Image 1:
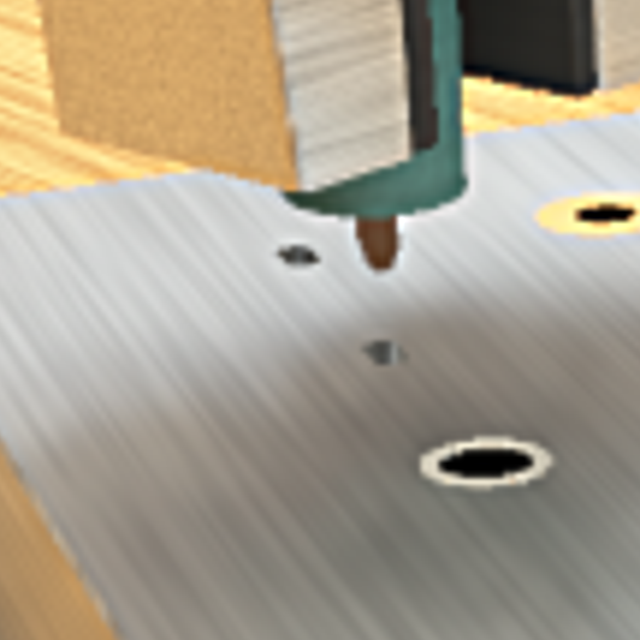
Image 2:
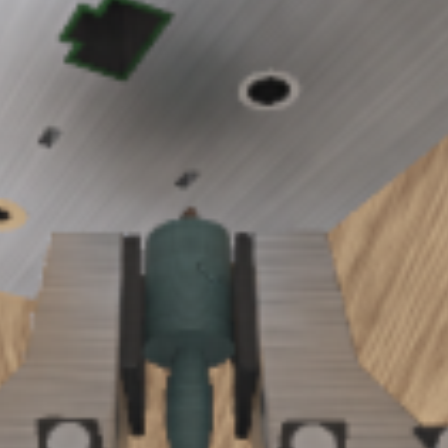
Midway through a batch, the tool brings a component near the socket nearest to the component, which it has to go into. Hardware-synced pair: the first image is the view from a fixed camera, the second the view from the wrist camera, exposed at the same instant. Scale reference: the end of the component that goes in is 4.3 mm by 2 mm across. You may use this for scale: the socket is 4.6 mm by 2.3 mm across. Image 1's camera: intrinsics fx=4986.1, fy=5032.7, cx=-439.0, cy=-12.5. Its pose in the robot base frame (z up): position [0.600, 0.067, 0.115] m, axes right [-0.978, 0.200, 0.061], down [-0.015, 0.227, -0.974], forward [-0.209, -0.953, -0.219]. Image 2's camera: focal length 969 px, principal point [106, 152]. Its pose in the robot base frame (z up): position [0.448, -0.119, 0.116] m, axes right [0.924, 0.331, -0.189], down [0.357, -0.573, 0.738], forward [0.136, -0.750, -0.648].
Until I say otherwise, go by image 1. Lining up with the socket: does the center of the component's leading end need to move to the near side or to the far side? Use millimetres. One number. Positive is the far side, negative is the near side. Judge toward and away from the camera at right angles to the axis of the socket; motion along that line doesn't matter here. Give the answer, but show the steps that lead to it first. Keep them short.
Image 1: tip at [379, 264], socket at [385, 352]
Image 2: tip at [187, 212], socket at [187, 179]
Let g be the gap along the axis, d the offset away from image 1's camera, and s the offset to the right in image 1
s ≈ -0.1 mm
In image 1 it looks 5.6 mm out along the axis: 0.95 g + 0.32 d = 5.6
In image 2 it looks 0.0 mm across the axis (right is positive): -0.68 d - 0.73 s = 0.0
Solving: g = 5.9 mm, d = 0.1 mm
Answer: -0.1
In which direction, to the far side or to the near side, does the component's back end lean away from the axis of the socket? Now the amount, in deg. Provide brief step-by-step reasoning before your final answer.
If it were straight, the component would be seen about 72° from end-on
It's seen about 73° from end-on
Its back end leans 73 - 72 = 1° to the far side, so its tip points to the near side
Answer: 1° to the far side
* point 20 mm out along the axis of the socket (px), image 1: [365, 53]
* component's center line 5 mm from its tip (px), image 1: [374, 190]
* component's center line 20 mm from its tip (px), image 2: [188, 337]
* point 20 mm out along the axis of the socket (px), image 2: [188, 298]
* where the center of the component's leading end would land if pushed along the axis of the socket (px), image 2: [187, 179]
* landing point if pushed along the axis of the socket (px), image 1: [385, 352]
